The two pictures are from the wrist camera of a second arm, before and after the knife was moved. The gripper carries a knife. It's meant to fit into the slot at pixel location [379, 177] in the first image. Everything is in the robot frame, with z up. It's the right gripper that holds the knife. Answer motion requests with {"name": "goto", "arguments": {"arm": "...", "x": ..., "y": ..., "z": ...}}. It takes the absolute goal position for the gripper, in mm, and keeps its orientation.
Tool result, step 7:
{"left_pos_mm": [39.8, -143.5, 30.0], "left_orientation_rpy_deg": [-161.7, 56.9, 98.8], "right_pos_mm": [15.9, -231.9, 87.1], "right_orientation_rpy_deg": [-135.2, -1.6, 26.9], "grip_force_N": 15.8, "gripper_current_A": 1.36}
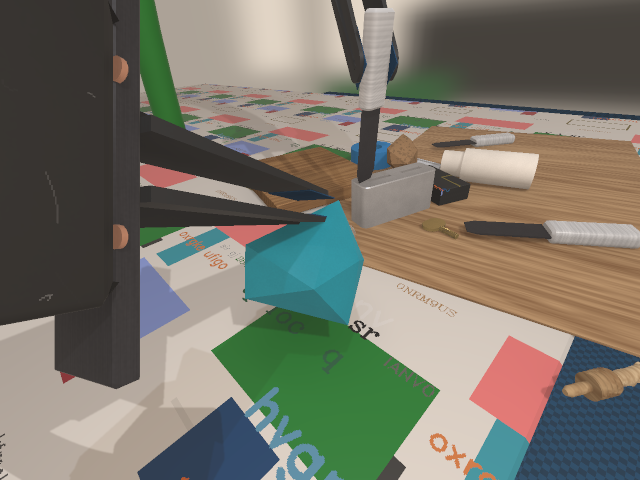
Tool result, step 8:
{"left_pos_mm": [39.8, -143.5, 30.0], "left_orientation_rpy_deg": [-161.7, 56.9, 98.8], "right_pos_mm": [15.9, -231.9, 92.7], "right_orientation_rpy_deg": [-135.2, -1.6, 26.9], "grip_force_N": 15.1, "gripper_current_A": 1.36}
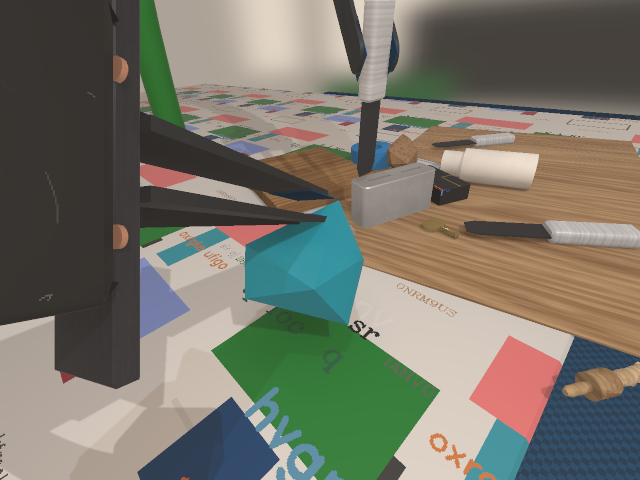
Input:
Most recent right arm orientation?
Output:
[-135.2, -1.6, 26.9]
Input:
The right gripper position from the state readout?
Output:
[15.9, -231.9, 92.7]
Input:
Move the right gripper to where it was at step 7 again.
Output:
{"name": "goto", "arguments": {"arm": "right", "x": 15.9, "y": -231.9, "z": 87.1}}
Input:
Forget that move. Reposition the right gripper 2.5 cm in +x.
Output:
{"name": "goto", "arguments": {"arm": "right", "x": 40.9, "y": -231.9, "z": 92.7}}
